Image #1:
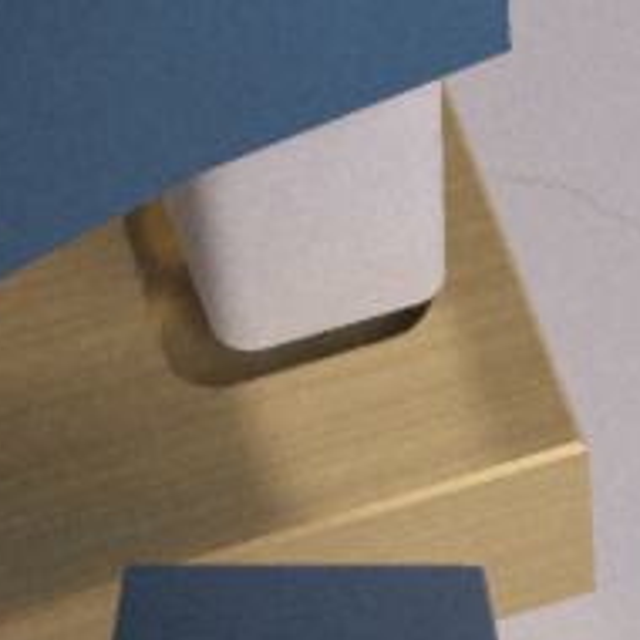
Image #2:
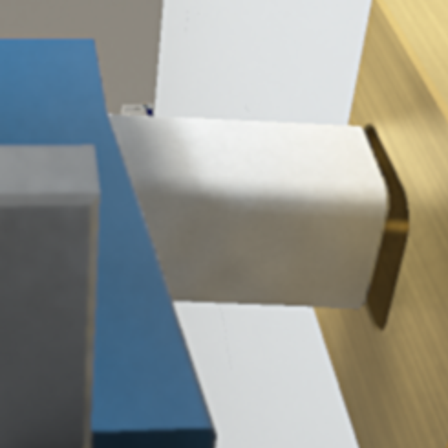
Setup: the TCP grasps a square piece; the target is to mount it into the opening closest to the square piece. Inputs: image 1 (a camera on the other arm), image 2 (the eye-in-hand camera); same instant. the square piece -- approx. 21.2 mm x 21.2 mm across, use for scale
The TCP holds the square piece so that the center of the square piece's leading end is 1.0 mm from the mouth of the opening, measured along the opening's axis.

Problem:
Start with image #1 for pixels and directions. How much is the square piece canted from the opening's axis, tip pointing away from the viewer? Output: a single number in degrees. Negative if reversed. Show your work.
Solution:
If it were straight, the square piece would be seen about 39° from end-on
It's seen about 38° from end-on
Its back end leans 39 - 38 = 1° toward the viewer, so its tip points away from the viewer
So: 1

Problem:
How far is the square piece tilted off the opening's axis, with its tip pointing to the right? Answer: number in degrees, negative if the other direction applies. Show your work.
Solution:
Tip at (303, 233)
10 mm back along its center line: (294, 157)
If it were straight, that would be at (287, 157)
The difference has a component of 7.2 px to the right
At about 11.88 px/mm, that's 7.2 / 11.88 = 0.6 mm
Its back end leans asin(0.6 / 10) = 3° that way, so its tip points to the left
So: -3

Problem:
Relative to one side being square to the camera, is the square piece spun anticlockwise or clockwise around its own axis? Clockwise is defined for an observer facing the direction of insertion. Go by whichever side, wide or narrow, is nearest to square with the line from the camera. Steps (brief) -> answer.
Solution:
Across its tip, its midline runs from (193, 265) to (411, 202)
Square to the camera, that would run from (188, 244) to (416, 223)
So it's rolled about 13° anticlockwise
So: anticlockwise

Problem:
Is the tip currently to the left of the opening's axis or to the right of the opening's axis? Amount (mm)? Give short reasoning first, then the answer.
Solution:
Tip at (303, 233), opening at (275, 251)
Gap along the axis ≈ 1.0 mm
Pushed straight in, it lands at (304, 240)
Its miss has a component of 30.7 px to the right
Scale that way ≈ 11.34 px/mm
Offset = 30.7 / 11.34 = 2.7 mm
So: right, 2.7 mm

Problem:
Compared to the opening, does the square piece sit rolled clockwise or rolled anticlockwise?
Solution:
anticlockwise

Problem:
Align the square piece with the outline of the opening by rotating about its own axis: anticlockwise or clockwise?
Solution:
clockwise
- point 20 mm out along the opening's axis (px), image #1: (239, 93)
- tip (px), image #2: (361, 216)
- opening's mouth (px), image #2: (373, 227)
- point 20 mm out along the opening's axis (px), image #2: (237, 229)
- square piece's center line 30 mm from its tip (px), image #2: (159, 207)
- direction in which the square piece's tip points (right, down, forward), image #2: [1.00, 0.04, 0.06]
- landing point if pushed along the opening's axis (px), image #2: (368, 216)

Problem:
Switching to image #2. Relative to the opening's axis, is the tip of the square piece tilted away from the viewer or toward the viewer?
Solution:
toward

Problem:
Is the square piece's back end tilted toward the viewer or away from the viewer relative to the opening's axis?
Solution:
away
